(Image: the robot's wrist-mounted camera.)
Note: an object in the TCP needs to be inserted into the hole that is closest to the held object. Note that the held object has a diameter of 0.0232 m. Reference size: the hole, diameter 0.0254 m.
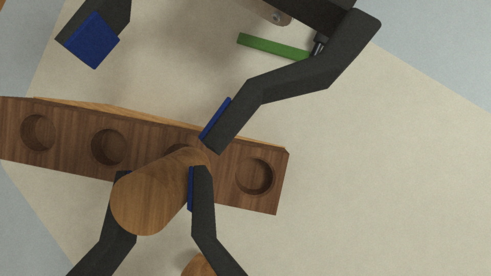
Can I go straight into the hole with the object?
No. Tilt the object's rear end 5° to the right, pivoting on its leading end. Move the object 13.3 mm to the left and 3.4 mm toward the bottom of the picture. Then push it straight in.
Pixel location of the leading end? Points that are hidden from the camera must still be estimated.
(190, 167)
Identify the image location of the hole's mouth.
(180, 162)
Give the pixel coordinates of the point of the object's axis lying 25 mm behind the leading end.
(172, 180)
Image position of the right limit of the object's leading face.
(210, 167)
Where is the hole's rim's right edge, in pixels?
(199, 162)
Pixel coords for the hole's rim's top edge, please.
(179, 143)
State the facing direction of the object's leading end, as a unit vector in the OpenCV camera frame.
[0.14, -0.14, 0.98]
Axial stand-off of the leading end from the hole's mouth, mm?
27.3 mm
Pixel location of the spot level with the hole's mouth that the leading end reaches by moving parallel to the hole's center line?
(200, 157)
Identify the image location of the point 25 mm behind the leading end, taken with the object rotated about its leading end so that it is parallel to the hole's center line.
(177, 179)
